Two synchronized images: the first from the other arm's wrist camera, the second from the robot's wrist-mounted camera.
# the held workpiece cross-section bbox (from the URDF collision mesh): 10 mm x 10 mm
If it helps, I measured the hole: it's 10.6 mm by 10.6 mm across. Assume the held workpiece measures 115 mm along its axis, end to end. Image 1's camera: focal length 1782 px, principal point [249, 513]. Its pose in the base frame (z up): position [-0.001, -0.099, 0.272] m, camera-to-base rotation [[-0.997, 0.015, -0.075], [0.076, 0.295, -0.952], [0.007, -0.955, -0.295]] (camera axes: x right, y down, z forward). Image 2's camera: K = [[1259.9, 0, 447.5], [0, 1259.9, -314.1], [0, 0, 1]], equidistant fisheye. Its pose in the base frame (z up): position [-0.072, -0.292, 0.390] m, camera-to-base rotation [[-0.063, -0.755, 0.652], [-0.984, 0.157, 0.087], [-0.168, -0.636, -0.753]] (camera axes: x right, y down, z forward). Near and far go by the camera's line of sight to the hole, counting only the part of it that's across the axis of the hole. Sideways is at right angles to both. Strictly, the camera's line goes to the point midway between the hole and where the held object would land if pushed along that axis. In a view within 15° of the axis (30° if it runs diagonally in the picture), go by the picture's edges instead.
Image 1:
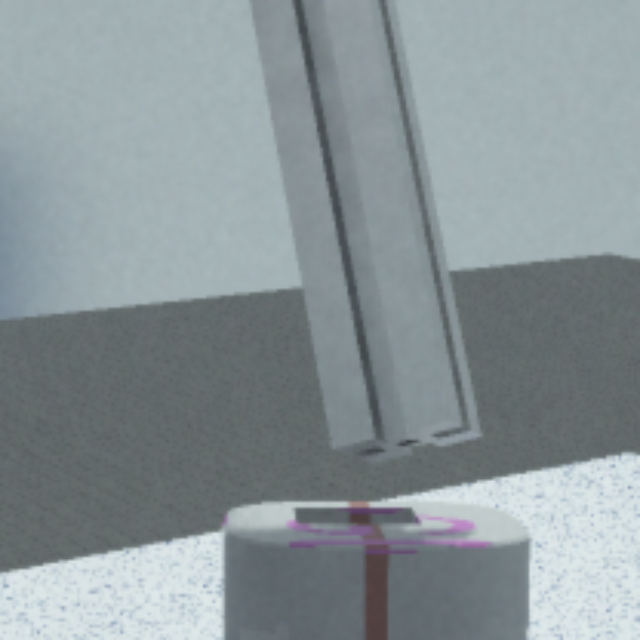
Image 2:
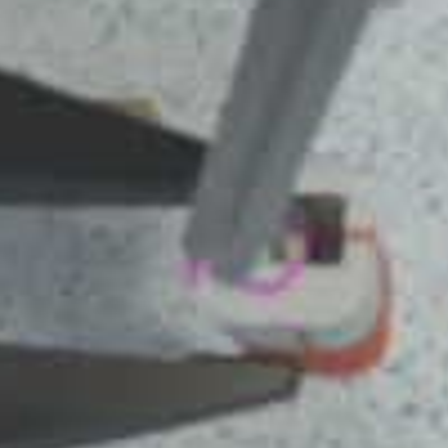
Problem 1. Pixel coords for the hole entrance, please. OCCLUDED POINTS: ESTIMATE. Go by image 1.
[355, 515]
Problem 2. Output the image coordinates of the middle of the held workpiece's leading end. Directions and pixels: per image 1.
[408, 442]
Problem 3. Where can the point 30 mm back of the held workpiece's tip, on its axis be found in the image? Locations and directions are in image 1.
[343, 101]
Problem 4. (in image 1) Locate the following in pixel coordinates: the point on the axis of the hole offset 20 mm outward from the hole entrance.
[357, 285]
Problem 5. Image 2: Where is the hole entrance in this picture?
[306, 228]
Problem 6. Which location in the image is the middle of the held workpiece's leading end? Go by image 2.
[228, 236]
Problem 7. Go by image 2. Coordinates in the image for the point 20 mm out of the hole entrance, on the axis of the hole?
[288, 185]
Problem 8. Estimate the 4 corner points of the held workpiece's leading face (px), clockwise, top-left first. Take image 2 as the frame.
[210, 190], [277, 224], [247, 283], [178, 248]
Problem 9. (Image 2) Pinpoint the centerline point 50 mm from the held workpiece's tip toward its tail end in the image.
[305, 37]
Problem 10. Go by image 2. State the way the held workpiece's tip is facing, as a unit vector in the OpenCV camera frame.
[-0.29, 0.74, 0.61]
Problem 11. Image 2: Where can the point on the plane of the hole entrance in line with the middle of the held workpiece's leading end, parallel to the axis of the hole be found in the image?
[237, 250]
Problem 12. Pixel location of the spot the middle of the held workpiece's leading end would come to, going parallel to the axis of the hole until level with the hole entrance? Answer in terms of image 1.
[407, 531]
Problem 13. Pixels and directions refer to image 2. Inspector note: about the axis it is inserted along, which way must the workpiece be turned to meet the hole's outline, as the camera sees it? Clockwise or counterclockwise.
counterclockwise
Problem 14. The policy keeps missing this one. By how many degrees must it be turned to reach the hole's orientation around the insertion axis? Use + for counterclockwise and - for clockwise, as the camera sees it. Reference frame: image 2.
20.1°
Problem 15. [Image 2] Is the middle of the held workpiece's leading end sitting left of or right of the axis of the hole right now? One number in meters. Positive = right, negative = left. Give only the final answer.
-0.0099
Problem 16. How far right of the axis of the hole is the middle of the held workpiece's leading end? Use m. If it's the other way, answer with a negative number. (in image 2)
-0.0099
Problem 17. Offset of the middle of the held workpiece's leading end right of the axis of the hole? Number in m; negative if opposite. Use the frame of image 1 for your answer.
+0.0044
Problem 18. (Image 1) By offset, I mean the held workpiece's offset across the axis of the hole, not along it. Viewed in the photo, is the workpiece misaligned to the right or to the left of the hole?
Right
